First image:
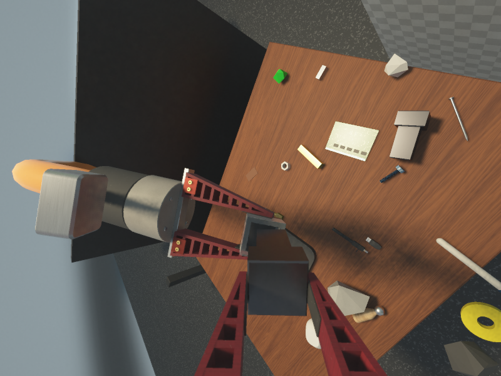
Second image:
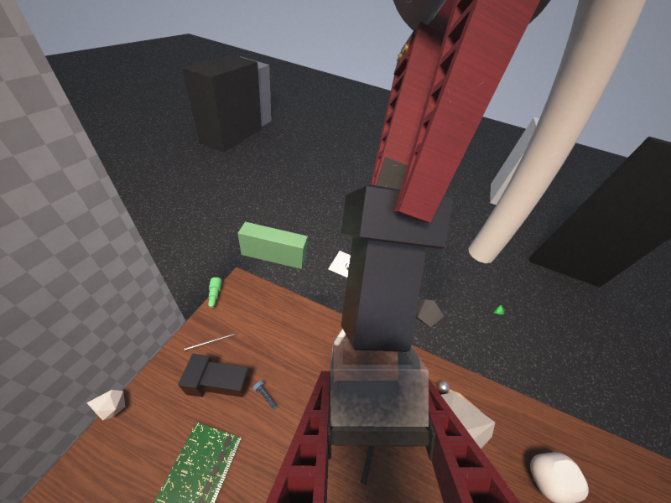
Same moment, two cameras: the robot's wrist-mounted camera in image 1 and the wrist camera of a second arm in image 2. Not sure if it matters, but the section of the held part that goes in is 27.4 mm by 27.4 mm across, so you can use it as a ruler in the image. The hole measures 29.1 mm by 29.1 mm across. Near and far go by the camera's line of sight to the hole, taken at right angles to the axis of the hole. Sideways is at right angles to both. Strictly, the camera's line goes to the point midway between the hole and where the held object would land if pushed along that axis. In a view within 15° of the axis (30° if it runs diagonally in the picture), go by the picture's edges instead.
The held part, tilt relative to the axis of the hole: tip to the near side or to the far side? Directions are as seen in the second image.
Far side
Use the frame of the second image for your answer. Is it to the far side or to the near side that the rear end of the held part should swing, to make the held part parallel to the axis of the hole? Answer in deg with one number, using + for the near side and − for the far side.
-2
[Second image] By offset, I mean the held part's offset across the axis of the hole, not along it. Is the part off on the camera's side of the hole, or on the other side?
the other side
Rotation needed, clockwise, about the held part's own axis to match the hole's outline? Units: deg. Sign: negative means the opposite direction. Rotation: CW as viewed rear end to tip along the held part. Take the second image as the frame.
12
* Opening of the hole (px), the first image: (263, 239)
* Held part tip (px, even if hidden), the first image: (270, 242)
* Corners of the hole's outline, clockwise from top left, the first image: (251, 222), (280, 228), (274, 256), (245, 251)
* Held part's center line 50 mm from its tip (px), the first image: (274, 270)
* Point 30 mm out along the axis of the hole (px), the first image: (266, 249)
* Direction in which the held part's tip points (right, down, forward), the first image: [0.04, -0.16, 0.99]
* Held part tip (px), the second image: (372, 339)
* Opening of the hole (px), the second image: (373, 350)
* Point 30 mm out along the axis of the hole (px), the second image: (373, 287)
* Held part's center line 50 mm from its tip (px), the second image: (386, 240)
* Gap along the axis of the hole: 2.7 mm
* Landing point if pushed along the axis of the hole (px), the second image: (372, 344)
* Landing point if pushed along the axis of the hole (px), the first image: (270, 241)
